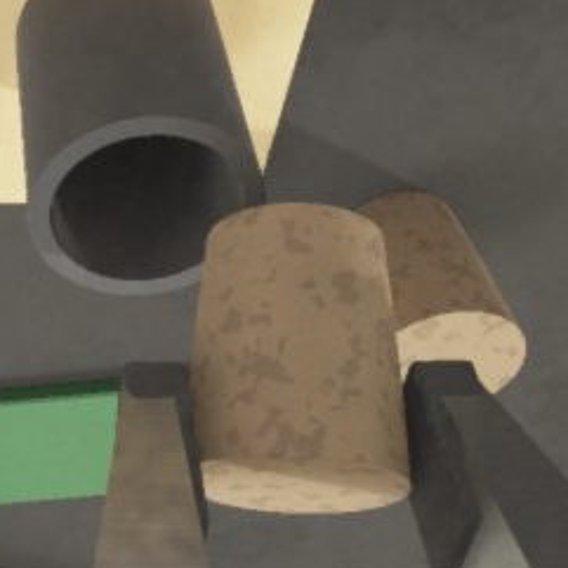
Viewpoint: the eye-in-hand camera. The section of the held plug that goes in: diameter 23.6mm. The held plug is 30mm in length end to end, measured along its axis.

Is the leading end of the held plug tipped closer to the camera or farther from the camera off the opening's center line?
closer
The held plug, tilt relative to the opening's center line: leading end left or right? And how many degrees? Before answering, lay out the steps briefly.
Leading end at (293, 243)
30 mm back along its center line: (293, 484)
If it were straight, that would be at (352, 440)
The difference has a component of 64.7 px left
At about 9.47 px/mm, that's 64.7 / 9.47 = 6.8 mm
Its back end leans asin(6.8 / 30) = 13° that way, so its leading end points right
=> right, 13°
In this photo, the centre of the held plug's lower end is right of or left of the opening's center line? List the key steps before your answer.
Leading end at (293, 243), opening at (146, 211)
Gap along the axis ≈ 5.4 mm
Pushed straight in, it lands at (284, 213)
Its miss has a component of 133.7 px right
Scale that way ≈ 8.14 px/mm
Offset = 133.7 / 8.14 = 16.4 mm
=> right
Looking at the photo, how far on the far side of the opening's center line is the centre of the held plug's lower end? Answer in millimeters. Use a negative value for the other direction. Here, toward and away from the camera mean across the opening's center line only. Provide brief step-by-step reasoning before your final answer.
Leading end at (293, 243), opening at (146, 211)
Gap along the axis ≈ 5.4 mm
Pushed straight in, it lands at (284, 213)
Its miss has a component of 34.2 px farther from the camera
Scale that way ≈ 5.83 px/mm
Offset = 34.2 / 5.83 = 5.9 mm
=> +5.9
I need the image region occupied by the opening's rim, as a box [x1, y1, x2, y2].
[49, 134, 243, 280]
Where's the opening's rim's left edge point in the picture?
(52, 234)
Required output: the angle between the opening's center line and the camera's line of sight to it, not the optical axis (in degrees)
43°
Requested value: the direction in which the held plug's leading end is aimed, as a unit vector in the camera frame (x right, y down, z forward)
[0.09, -0.91, 0.41]
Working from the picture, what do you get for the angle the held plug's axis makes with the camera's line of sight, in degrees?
64°
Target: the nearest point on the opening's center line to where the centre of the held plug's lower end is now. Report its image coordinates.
(151, 241)
